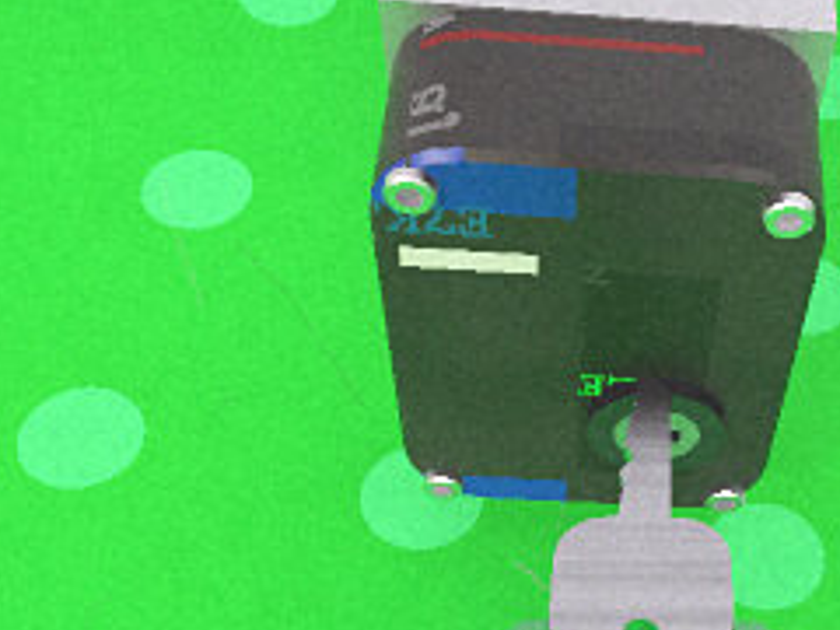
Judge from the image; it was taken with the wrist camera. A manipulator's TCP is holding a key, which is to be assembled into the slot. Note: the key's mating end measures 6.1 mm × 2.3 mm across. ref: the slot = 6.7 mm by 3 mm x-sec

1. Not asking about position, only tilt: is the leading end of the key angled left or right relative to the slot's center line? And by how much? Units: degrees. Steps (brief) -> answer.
Leading end at (645, 382)
30 mm back along its center line: (642, 586)
If it were straight, that would be at (641, 603)
The difference has a component of 0.9 px right
At about 9.24 px/mm, that's 0.9 / 9.24 = 0.1 mm
Its rear end leans asin(0.1 / 30) = 0° that way
So: 0°
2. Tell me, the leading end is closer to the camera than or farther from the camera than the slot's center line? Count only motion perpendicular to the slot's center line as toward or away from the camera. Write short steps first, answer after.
Leading end at (645, 382), slot at (656, 435)
Gap along the axis ≈ 9.6 mm
Pushed straight in, it lands at (647, 320)
Its miss has a component of 114.2 px closer to the camera
Scale that way ≈ 4.5 px/mm
Offset = 114.2 / 4.5 = 25.4 mm
So: closer
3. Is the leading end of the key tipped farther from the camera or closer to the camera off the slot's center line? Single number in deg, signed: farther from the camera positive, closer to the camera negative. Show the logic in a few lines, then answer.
Leading end at (645, 382)
30 mm back along its center line: (642, 586)
If it were straight, that would be at (641, 603)
The difference has a component of 15.4 px closer to the camera
At about 4.28 px/mm, that's 15.4 / 4.28 = 3.6 mm
Its rear end leans asin(3.6 / 30) = 7° that way, so its leading end points farther from the camera
So: 7
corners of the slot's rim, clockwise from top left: (633, 427), (681, 430), (679, 442), (631, 439)
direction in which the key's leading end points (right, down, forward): [0.00, -0.78, 0.63]
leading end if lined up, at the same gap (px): (655, 493)
